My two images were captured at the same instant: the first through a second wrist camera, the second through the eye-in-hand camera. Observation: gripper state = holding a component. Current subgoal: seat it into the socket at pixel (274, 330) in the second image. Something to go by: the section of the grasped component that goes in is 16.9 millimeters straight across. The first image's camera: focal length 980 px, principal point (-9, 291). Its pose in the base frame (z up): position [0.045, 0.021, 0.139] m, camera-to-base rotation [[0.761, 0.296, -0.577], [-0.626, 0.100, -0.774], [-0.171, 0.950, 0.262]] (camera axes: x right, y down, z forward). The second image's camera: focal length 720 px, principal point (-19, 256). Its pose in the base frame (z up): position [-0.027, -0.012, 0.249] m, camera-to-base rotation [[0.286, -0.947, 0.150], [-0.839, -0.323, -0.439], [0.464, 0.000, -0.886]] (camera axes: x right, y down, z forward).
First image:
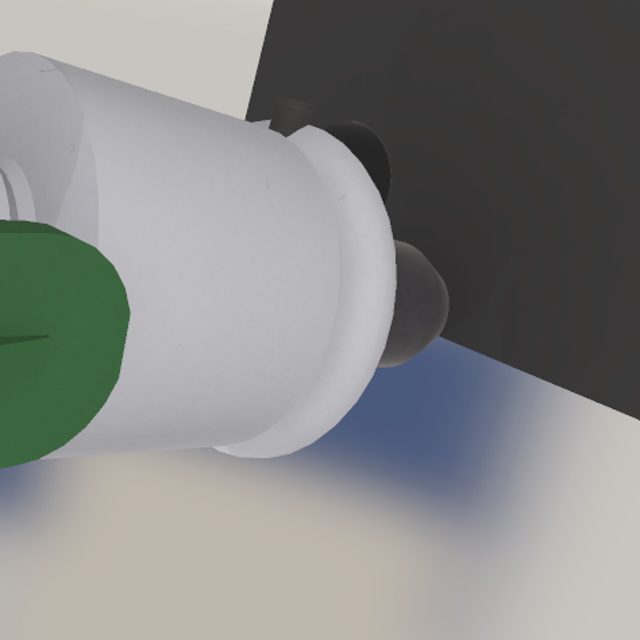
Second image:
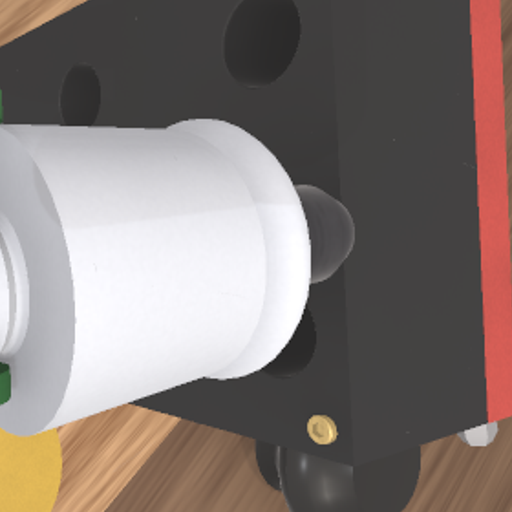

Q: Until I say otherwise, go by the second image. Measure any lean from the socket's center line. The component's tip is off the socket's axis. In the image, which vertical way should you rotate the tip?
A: Down
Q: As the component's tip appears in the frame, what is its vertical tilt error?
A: Tip tilted up
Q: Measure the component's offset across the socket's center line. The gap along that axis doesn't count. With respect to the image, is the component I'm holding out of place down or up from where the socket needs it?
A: up
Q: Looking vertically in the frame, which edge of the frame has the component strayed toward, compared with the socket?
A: The top edge
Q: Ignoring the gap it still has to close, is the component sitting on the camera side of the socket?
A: Yes
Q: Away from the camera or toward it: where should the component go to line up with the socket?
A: Away from it
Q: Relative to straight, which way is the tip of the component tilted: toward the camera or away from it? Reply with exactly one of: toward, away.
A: toward
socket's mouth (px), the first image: (337, 183)
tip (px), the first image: (409, 306)
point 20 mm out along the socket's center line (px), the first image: (235, 172)
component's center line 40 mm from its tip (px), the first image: (171, 278)
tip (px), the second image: (324, 231)
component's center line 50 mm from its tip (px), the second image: (80, 267)
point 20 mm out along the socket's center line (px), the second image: (196, 343)
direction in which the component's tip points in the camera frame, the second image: [0.90, -0.12, 0.41]
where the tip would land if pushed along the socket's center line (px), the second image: (329, 230)
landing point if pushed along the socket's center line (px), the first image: (416, 306)
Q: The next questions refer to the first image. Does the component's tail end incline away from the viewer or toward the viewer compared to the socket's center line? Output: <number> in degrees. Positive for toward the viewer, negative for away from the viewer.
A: -2
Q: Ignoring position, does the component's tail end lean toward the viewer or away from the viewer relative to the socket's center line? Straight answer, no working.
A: away
